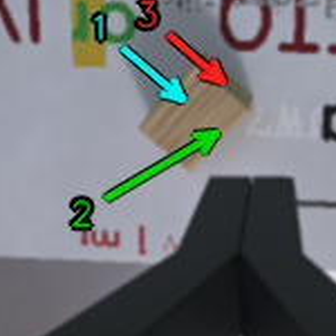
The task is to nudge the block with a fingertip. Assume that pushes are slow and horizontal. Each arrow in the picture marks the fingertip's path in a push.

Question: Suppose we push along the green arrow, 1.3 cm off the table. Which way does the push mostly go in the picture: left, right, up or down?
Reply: right

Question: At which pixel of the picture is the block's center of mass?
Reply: (197, 111)

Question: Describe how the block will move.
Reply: It slides, and turns counterclockwise by about 40° (seen from above).
